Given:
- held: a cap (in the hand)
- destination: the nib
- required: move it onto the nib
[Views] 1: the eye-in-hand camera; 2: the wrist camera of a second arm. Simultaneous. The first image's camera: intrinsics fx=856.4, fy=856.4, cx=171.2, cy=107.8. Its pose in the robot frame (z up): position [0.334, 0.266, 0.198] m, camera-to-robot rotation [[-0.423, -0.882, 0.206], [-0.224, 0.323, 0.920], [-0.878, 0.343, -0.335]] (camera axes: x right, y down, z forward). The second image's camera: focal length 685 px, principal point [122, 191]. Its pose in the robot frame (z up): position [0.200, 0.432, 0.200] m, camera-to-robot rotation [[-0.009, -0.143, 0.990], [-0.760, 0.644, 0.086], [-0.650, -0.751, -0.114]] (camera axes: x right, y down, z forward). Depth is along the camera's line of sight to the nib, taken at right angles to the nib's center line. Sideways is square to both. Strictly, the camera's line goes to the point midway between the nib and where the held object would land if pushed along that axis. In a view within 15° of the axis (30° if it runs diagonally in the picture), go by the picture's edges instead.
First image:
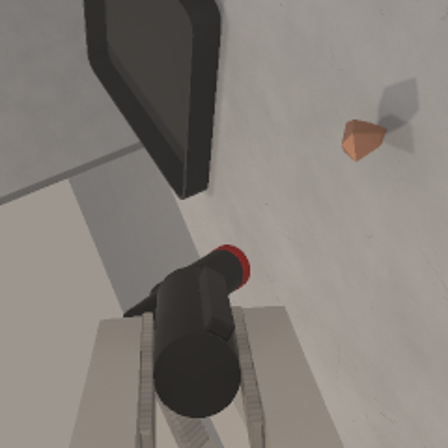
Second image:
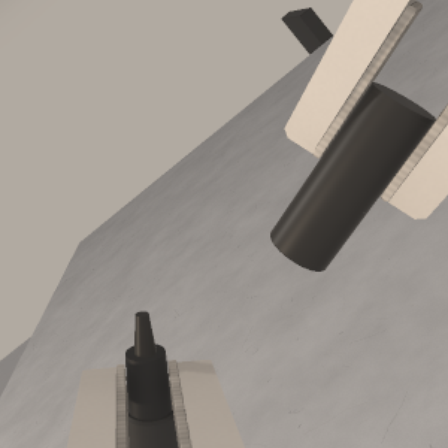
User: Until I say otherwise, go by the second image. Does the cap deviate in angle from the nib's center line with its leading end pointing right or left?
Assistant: left
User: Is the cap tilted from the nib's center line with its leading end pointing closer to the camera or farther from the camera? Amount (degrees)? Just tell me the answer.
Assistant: farther, 11°
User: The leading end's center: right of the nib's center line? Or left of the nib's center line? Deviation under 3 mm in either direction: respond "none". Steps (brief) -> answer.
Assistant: Leading end at [297, 251], nib at [142, 314]
Gap along the axis ≈ 9.8 mm
Pushed straight on, it lands at [298, 296]
Its miss has a component of 157.4 px right
Scale that way ≈ 4.98 px/mm
Offset = 157.4 / 4.98 = 31.6 mm
Answer: right
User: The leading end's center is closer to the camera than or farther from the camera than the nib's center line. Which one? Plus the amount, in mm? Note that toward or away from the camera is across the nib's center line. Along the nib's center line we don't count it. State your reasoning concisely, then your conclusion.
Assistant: The second image: leading end at [297, 251], nib at [142, 314]
The first image: leading end at [191, 299], nib at [114, 341]
Let g be the gap along the axis, d the offset away from the second image's camera, and s the offset to the right in the second image
s ≈ 31.6 mm
In the second image it looks 9.8 mm out along the axis: 0.92 g + 0.39 d - 0.05 s = 9.8
In the first image it looks 1.2 mm across the axis (down is positive): -0.98 d + 0.22 s = 1.2
Solving: g = 9.9 mm, d = 5.9 mm
Answer: farther, 5.9 mm
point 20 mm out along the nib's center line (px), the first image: [53, 380]
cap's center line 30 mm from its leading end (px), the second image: [386, 125]
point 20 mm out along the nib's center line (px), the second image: [133, 218]
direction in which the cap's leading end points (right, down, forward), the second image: [-0.44, 0.80, 0.41]
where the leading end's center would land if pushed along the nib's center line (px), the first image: [217, 282]
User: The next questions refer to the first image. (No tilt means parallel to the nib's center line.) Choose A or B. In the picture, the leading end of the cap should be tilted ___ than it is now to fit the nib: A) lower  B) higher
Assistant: A
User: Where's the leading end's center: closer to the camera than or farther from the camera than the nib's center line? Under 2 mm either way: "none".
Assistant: closer
